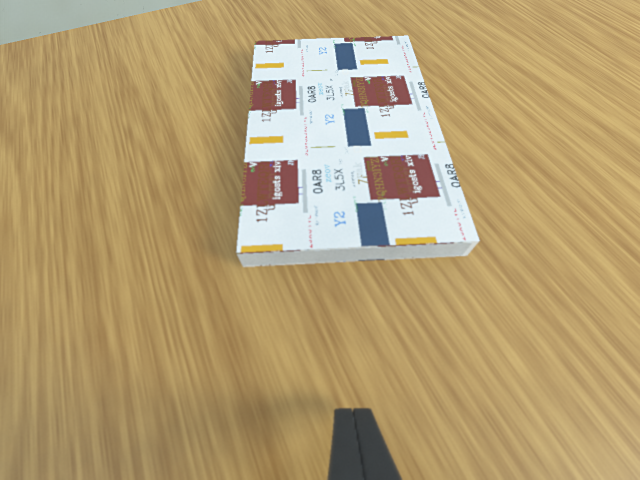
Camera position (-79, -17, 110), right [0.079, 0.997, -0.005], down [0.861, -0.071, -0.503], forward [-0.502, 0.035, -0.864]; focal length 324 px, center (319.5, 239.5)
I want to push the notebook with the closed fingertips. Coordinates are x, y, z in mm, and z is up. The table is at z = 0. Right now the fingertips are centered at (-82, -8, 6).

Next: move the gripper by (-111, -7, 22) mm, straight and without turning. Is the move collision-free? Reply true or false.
true
